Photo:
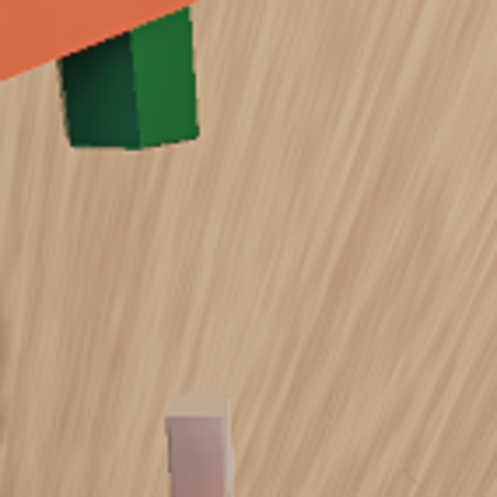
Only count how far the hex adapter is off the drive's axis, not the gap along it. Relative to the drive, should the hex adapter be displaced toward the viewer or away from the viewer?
Away from the viewer
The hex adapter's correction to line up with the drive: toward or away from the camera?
Away
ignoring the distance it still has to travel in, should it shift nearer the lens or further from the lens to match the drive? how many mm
further from the lens, 3.6 mm
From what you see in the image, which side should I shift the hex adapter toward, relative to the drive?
The right
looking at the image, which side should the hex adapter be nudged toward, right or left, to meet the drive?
right
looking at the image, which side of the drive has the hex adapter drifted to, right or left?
left
